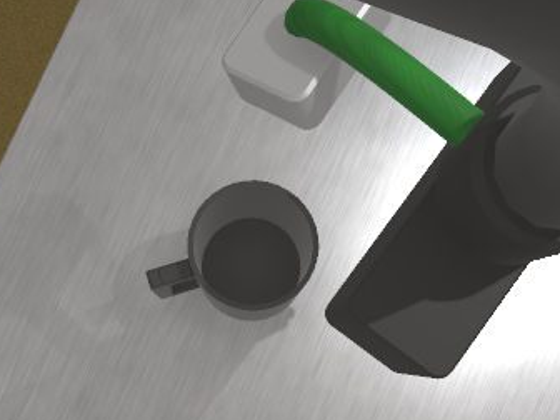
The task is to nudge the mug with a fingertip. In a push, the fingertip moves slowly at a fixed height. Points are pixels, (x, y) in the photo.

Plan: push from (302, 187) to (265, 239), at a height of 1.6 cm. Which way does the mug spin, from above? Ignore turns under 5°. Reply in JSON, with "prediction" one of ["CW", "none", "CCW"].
{"prediction": "none"}

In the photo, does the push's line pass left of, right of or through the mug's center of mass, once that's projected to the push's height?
Through it

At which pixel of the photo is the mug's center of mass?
(242, 261)

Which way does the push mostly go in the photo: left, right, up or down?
down
